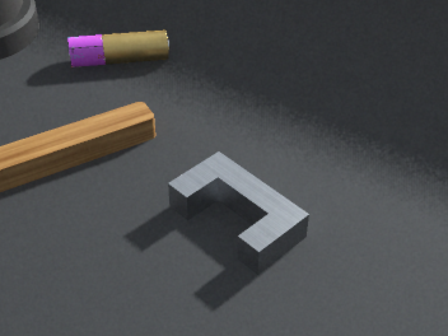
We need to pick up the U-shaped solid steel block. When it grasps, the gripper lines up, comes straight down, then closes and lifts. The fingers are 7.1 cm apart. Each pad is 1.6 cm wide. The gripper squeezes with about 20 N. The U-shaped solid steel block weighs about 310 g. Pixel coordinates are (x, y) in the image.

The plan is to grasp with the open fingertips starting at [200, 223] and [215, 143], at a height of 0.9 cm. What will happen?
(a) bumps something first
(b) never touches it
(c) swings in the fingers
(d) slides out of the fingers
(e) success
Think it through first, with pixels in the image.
Way in: clear.
The fingers overlap it by 1.1 cm from their tips.
Width at the pads: 3.8 cm
Once gripped, the pads press on it about 20° from head-on.
Weight: about 310 g
Center of mass: [242, 206], 2.9 cm horizontally from the middle of where it's gripped
The pads can hold that.
Answer: e
